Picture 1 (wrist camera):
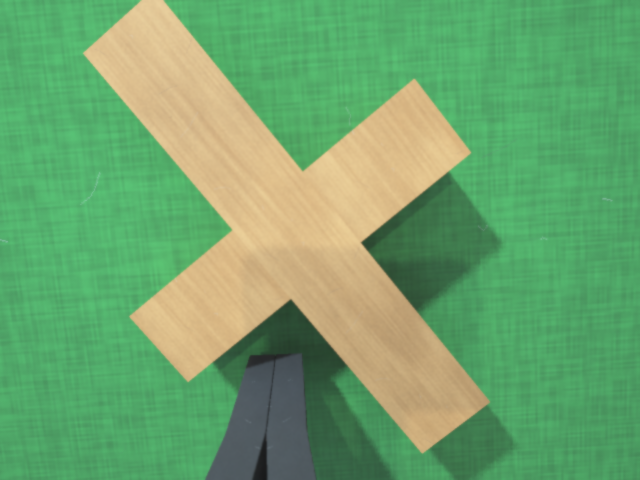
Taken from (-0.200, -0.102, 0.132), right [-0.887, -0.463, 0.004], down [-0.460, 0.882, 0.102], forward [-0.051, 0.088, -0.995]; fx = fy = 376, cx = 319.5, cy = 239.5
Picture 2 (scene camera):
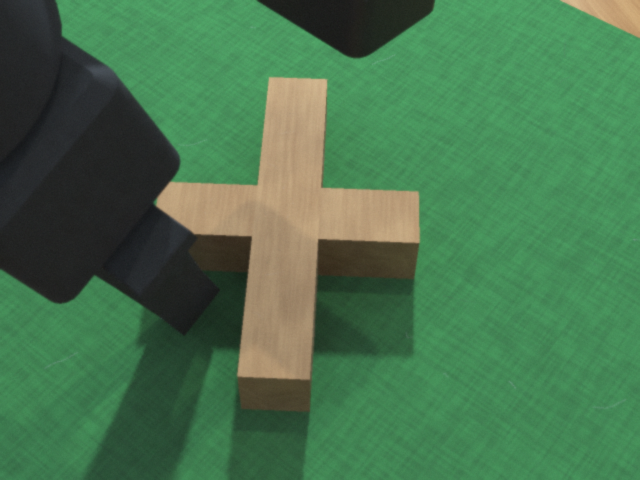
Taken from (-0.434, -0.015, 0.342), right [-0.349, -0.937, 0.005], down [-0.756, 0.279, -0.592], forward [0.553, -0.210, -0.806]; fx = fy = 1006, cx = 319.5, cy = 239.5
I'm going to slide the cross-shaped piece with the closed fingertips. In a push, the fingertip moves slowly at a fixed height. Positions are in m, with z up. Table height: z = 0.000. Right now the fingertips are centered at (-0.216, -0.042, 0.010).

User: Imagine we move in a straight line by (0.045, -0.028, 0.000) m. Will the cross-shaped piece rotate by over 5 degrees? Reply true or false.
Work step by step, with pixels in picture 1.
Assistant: The push goes from (278, 379) to (194, 247).
In picture 1, it goes mostly up.
The center of mass is at (299, 232).
The push's line passes left of the center of mass.
Pushing up, left of the center of mass, turns it clockwise.
Answer: true
